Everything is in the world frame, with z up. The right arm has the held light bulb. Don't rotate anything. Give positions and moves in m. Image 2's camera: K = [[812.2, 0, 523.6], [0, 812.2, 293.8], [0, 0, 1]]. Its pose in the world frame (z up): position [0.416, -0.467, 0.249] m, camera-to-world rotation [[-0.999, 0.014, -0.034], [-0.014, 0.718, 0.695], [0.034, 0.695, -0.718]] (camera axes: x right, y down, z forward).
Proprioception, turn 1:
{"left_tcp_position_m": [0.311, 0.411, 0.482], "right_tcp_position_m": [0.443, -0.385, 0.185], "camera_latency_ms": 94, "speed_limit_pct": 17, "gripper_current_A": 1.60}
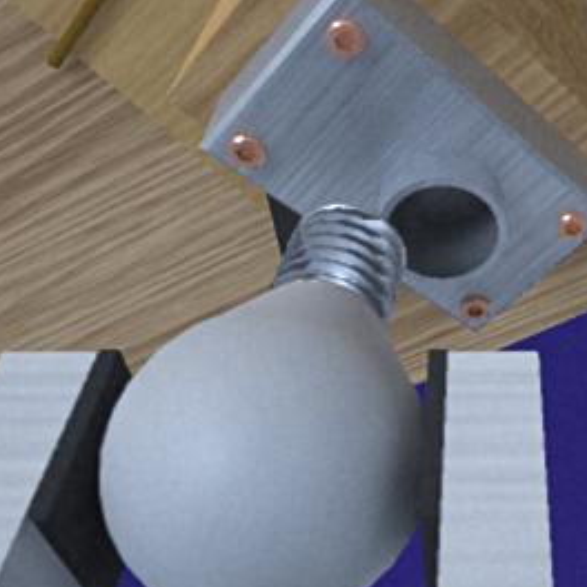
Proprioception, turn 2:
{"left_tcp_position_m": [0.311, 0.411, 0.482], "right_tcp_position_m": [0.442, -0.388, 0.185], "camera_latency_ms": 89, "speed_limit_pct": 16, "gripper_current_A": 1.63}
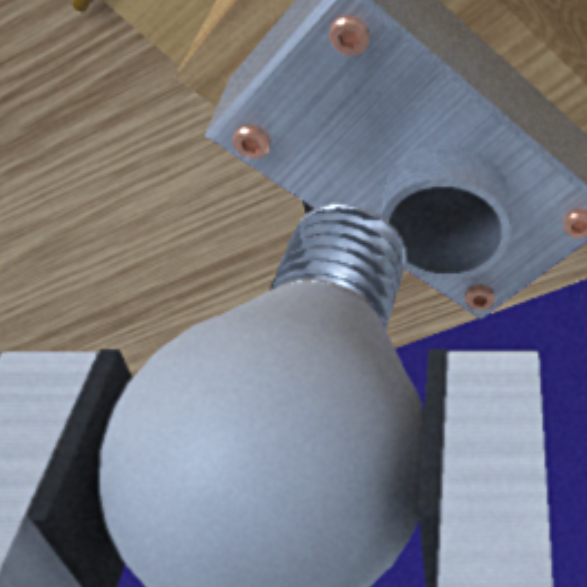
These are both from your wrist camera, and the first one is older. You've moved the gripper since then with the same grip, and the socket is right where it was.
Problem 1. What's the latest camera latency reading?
89 ms

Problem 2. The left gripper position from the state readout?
[0.311, 0.411, 0.482]

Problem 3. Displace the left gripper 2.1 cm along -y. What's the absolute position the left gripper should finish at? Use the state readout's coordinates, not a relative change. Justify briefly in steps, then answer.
Now at [0.311, 0.411, 0.482]
Move by [0.000, -0.021, 0.000]
x: 0.311 + 0.000 = 0.311
y: 0.411 - 0.021 = 0.390
z: 0.482 + 0.000 = 0.482
=> [0.311, 0.390, 0.482]

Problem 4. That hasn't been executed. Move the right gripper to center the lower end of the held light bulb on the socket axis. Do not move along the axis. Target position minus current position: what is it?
[-0.013, 0.004, 0.000]
